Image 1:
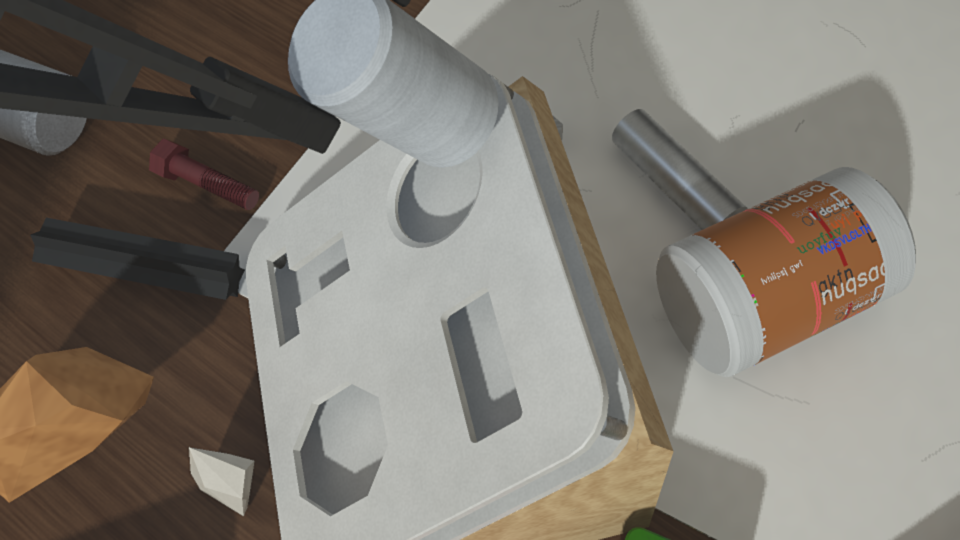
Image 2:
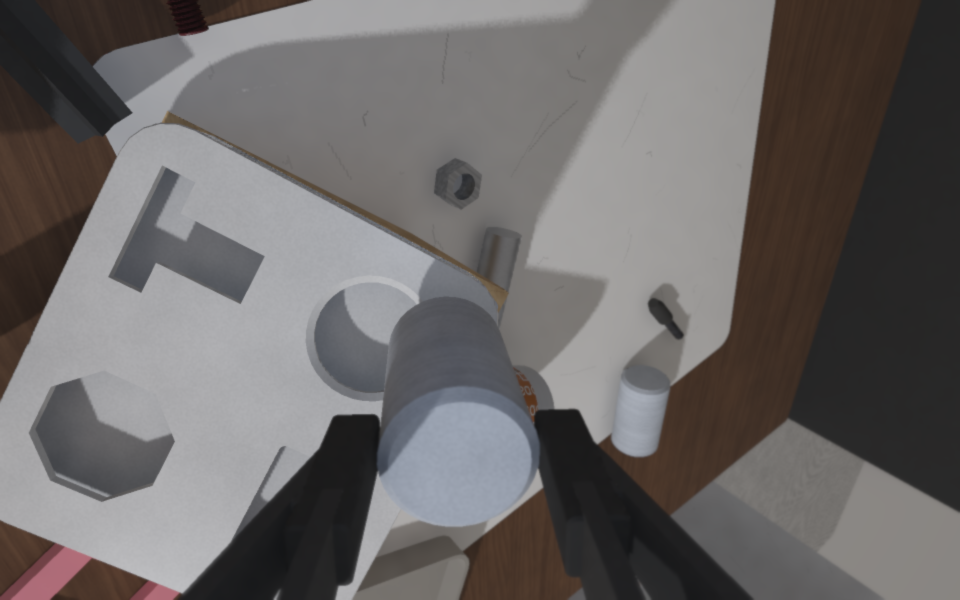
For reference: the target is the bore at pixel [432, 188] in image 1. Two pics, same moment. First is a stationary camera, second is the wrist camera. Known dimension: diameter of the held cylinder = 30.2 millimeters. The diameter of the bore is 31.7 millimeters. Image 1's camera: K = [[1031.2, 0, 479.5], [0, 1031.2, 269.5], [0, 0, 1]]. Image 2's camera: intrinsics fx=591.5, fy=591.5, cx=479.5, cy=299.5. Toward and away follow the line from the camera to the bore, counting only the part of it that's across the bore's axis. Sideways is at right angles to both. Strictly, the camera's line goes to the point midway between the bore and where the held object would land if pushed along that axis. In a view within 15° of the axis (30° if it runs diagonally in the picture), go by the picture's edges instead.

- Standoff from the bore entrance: 8.8 mm
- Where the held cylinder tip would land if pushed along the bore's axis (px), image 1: [473, 129]
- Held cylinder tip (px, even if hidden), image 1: [453, 116]
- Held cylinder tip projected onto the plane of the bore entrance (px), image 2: [444, 340]

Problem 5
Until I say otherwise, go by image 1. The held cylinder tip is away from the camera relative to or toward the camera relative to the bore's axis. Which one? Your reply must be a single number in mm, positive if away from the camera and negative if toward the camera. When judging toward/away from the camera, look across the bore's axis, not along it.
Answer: -2.4

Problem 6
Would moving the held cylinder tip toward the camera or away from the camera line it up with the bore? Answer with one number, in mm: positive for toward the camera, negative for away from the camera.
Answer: -2.4
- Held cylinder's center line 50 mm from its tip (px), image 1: [342, 46]
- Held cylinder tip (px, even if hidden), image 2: [445, 347]
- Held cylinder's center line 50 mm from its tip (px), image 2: [459, 454]
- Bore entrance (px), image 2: [371, 339]

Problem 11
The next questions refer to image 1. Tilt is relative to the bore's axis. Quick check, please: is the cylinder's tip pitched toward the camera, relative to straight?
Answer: No

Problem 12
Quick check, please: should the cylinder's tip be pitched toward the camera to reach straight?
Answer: Yes

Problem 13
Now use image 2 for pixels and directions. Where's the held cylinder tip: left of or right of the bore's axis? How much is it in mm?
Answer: Right, 20.3 mm

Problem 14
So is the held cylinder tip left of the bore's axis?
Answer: No
